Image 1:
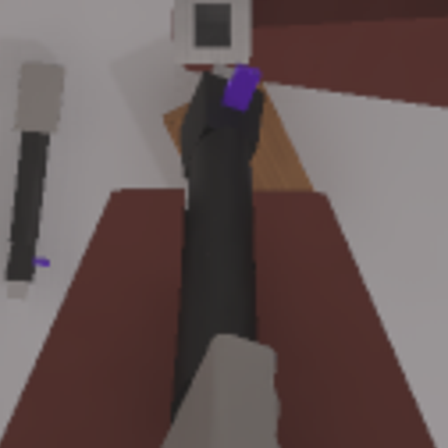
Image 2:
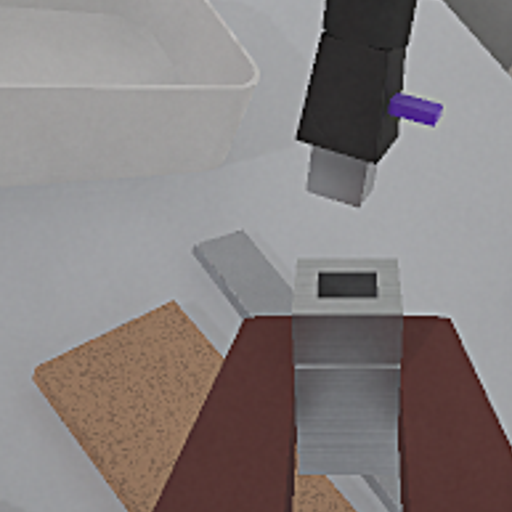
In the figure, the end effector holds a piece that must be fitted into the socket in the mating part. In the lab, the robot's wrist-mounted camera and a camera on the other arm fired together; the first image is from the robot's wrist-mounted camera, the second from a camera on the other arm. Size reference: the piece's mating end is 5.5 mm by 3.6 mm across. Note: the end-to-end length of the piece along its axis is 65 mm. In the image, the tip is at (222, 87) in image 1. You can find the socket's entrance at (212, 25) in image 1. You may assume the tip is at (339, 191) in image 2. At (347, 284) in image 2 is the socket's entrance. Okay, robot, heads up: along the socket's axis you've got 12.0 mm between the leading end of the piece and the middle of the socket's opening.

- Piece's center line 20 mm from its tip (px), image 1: (219, 186)
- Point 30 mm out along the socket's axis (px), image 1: (209, 191)
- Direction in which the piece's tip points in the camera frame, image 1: [0.04, -0.34, 0.94]
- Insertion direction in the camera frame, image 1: [0.03, -0.48, 0.88]
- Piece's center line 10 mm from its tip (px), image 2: (355, 95)
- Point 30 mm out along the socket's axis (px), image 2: (347, 2)
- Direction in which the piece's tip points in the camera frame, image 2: [-0.14, 0.88, 0.45]
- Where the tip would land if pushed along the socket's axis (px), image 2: (340, 291)
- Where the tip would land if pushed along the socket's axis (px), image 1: (222, 30)

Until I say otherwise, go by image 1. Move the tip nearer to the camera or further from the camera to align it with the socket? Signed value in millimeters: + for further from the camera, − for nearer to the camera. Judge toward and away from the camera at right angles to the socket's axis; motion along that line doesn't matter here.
-0.7

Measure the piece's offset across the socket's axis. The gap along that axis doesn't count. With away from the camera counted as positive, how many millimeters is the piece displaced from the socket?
0.7 mm

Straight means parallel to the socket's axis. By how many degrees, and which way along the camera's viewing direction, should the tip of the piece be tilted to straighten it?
8° toward the camera

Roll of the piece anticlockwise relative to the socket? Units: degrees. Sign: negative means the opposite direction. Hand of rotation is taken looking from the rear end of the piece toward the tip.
-21

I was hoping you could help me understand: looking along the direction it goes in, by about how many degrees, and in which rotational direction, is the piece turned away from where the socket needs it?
21° clockwise

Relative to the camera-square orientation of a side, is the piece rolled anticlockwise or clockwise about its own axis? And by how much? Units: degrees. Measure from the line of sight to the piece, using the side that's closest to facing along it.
20° clockwise

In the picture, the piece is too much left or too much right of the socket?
Too much right

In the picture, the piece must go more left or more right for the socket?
More left

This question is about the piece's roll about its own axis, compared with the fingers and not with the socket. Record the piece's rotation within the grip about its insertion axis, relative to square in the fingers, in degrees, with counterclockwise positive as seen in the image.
-21°

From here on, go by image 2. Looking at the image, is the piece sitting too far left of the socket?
Yes

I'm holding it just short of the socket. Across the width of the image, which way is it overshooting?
To the left.
